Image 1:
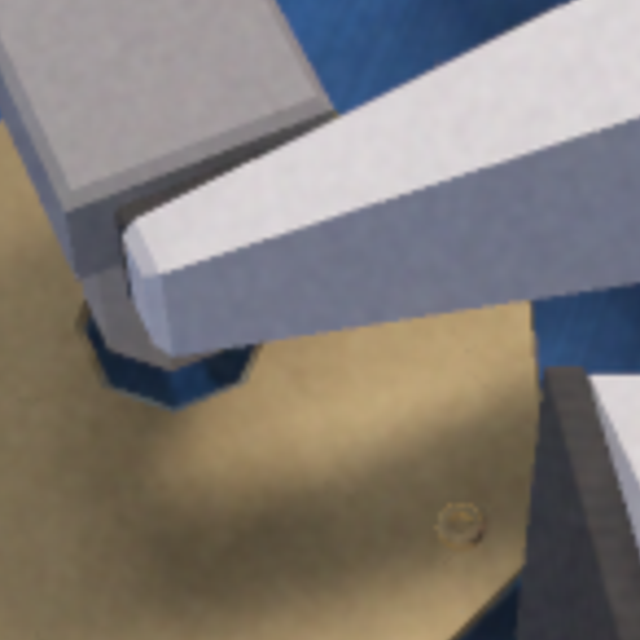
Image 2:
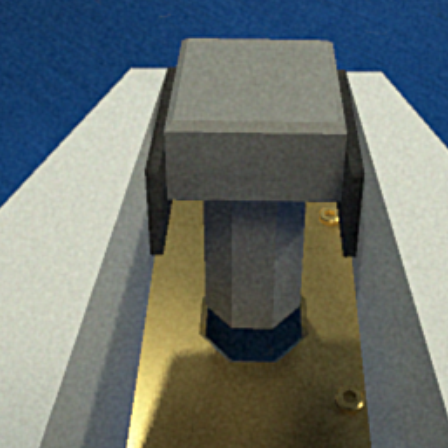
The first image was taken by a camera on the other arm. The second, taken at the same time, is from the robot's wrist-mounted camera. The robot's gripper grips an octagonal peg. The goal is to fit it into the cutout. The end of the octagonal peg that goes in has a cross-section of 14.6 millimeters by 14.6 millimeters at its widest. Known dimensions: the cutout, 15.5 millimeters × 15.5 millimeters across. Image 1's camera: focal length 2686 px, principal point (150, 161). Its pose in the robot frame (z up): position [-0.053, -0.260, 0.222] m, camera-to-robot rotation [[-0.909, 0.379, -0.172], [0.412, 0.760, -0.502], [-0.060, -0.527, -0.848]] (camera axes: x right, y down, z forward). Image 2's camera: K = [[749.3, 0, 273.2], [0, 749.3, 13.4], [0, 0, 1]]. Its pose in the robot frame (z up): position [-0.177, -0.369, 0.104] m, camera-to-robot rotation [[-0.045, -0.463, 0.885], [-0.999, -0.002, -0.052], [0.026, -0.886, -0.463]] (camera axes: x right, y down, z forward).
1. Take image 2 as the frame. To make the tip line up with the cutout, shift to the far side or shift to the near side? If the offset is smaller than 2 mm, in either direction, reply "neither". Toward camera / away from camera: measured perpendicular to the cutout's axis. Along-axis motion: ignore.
neither

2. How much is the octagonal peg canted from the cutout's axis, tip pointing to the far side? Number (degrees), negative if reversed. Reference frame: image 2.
0
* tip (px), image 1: (171, 292)
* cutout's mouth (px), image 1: (173, 321)
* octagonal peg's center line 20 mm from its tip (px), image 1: (158, 175)
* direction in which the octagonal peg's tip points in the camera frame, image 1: [0.06, 0.53, 0.85]
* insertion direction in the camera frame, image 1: [0.06, 0.53, 0.85]
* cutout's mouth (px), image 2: (254, 315)
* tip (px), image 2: (253, 289)
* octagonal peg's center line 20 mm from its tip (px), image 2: (254, 191)
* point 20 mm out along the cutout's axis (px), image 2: (255, 222)
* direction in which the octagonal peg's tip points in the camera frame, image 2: [-0.03, 0.89, 0.46]
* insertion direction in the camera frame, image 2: [-0.03, 0.89, 0.46]
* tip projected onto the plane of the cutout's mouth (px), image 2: (252, 315)
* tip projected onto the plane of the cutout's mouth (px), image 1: (174, 323)
